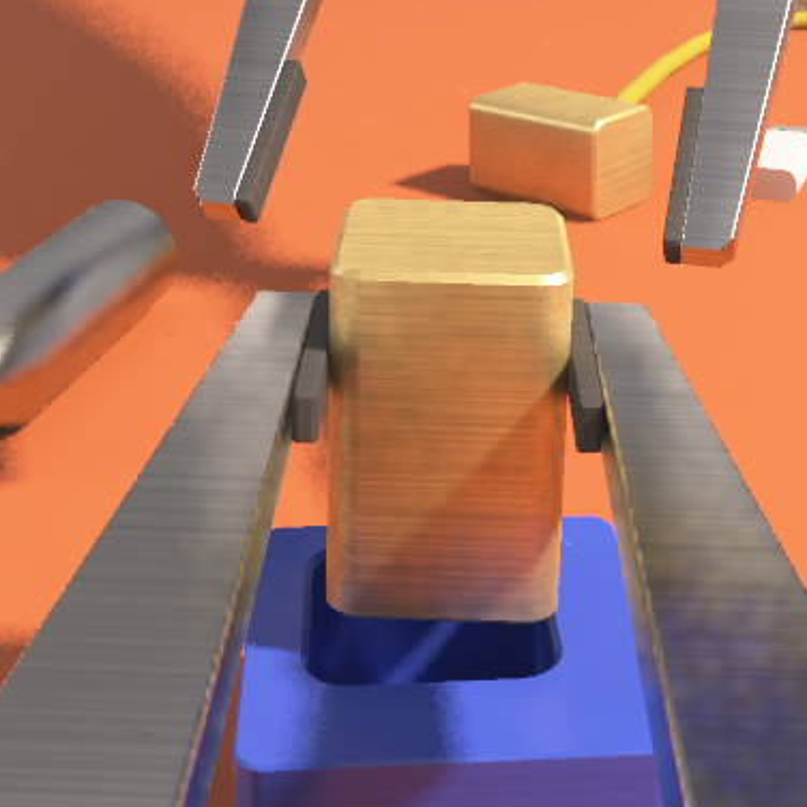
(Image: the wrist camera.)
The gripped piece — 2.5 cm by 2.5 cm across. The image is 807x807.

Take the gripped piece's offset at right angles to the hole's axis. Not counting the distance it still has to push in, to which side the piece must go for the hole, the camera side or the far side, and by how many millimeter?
To the camera side, 2.3 mm.
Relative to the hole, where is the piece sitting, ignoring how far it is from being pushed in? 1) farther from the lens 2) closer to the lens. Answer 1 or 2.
1
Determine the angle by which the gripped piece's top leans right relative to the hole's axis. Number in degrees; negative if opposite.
+2
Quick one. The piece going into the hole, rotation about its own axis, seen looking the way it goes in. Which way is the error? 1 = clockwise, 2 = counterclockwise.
1
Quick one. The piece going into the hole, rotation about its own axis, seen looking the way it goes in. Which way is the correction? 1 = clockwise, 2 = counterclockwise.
2
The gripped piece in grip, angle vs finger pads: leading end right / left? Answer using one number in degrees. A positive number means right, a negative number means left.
0
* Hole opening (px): [427, 606]
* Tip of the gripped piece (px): [442, 562]
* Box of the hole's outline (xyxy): [306, 540, 560, 683]
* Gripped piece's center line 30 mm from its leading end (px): [450, 313]
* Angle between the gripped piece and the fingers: 90°
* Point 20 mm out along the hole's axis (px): [425, 442]
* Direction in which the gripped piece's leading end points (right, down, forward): [-0.03, 0.97, 0.22]
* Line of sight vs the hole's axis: 58°
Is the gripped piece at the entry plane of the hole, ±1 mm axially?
No
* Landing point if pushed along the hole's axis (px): [443, 595]
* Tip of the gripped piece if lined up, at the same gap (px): [427, 573]
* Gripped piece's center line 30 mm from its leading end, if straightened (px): [439, 313]
